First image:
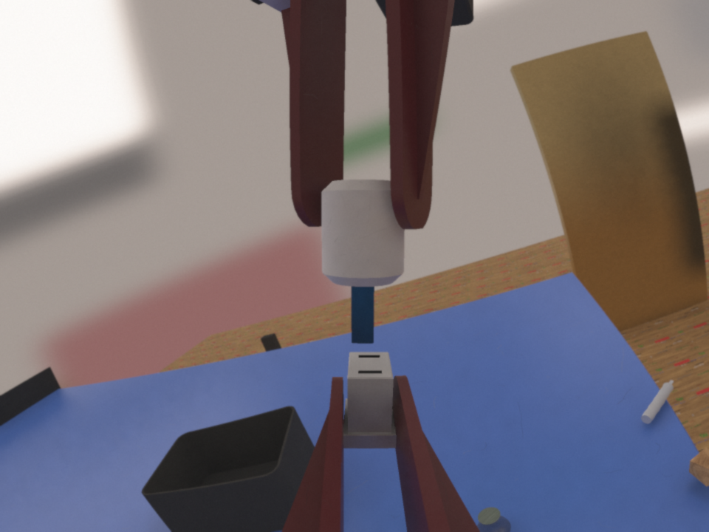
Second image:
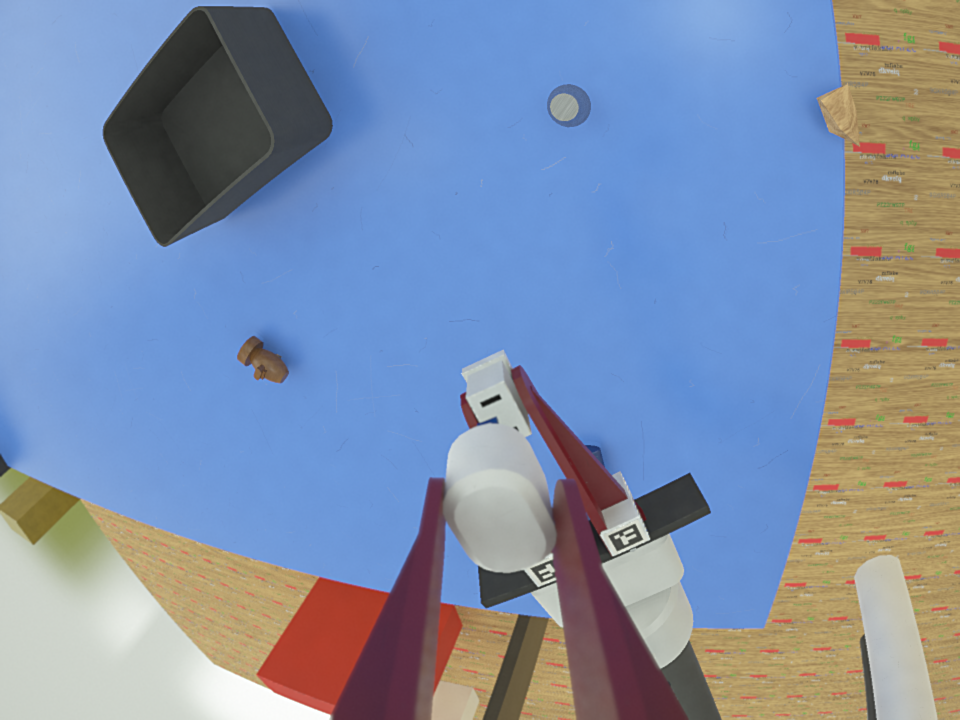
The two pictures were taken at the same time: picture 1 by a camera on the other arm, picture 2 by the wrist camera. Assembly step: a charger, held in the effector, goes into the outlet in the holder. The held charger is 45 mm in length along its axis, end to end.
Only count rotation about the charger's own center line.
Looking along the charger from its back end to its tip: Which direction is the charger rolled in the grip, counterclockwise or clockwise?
counterclockwise

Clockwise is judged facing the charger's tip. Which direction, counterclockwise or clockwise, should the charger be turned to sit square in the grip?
counterclockwise

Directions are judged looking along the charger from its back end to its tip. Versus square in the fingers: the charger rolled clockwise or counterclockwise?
counterclockwise

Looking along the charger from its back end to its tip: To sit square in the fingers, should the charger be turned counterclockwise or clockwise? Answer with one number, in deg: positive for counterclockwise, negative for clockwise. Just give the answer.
-26
